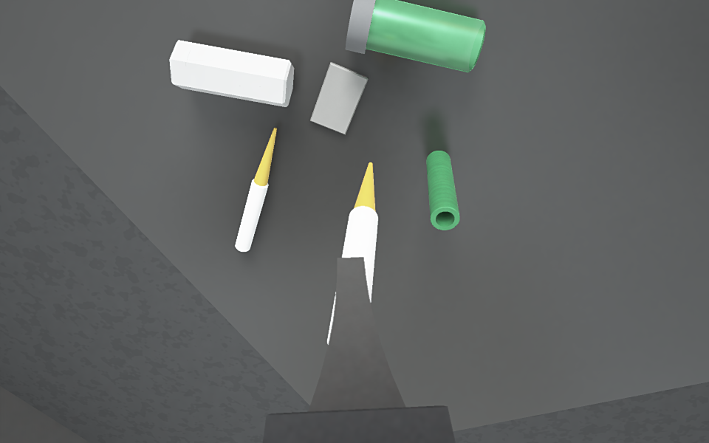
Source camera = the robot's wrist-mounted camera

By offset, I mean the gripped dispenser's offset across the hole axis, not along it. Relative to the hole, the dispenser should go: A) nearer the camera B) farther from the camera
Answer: B
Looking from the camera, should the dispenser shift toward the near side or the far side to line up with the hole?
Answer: Far side
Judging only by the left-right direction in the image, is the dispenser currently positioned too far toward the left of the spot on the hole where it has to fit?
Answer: Yes
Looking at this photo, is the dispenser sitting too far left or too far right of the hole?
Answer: It's sitting too far left.
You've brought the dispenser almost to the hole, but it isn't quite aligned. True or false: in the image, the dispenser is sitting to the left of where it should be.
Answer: True
